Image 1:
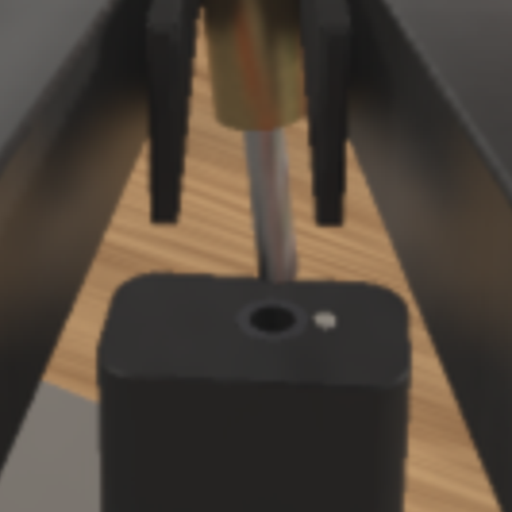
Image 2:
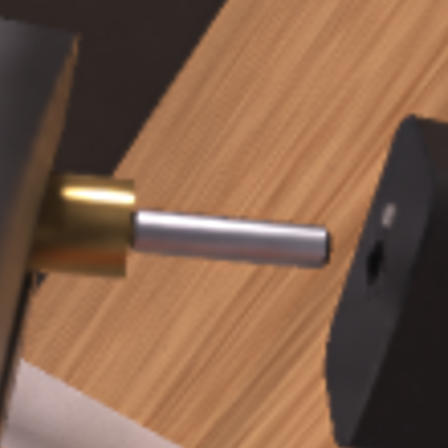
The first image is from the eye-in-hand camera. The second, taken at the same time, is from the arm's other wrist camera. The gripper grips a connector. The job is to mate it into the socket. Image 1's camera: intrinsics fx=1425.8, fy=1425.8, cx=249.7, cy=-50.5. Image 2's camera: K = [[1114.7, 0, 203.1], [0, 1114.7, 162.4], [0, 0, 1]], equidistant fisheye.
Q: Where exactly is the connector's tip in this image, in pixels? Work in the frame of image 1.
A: (278, 277)
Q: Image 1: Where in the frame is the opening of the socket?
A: (272, 319)
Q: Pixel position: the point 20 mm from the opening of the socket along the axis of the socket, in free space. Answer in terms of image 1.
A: (275, 134)
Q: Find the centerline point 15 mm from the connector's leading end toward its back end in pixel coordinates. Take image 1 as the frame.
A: (264, 138)
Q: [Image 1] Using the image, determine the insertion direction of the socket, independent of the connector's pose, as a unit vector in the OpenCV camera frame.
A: [-0.01, 0.94, 0.33]
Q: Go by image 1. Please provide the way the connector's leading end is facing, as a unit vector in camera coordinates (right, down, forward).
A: [0.09, 0.94, 0.33]
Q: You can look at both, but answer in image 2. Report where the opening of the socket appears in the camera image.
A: (375, 263)
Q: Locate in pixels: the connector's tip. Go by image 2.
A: (328, 248)
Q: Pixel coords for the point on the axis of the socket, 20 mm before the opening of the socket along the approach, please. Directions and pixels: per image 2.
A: (159, 223)
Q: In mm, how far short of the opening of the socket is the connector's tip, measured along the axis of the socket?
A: 4.5 mm
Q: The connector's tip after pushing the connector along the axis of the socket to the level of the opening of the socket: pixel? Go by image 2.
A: (376, 257)
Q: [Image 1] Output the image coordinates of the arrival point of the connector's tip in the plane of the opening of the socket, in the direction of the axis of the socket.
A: (278, 318)
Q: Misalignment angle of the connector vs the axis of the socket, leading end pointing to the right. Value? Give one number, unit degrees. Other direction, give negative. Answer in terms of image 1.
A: 6
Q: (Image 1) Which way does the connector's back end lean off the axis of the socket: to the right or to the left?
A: Left
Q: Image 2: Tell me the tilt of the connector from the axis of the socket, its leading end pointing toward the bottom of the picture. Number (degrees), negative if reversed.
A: -5
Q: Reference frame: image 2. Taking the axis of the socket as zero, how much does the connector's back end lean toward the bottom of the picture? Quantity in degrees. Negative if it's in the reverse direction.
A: 5
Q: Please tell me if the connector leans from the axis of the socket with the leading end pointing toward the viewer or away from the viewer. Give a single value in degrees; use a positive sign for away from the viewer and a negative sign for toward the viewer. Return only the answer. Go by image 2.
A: -2
